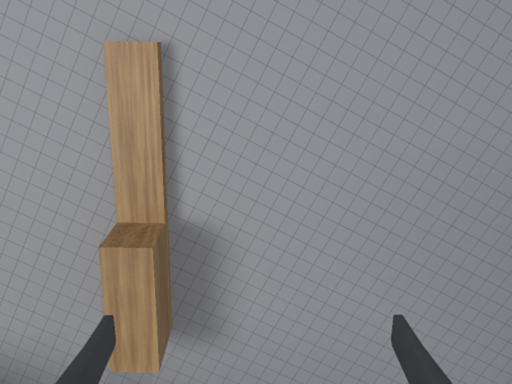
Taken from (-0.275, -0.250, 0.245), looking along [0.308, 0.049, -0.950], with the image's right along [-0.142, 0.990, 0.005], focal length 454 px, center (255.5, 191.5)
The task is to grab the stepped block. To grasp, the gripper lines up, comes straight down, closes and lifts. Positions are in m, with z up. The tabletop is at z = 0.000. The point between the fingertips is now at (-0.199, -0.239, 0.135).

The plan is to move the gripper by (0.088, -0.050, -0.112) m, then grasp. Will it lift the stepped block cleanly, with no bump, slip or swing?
Yes

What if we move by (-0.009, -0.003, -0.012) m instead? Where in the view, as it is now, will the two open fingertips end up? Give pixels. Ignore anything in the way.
(119, 277) and (378, 276)

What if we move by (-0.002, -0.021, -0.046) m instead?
(93, 243) and (302, 243)
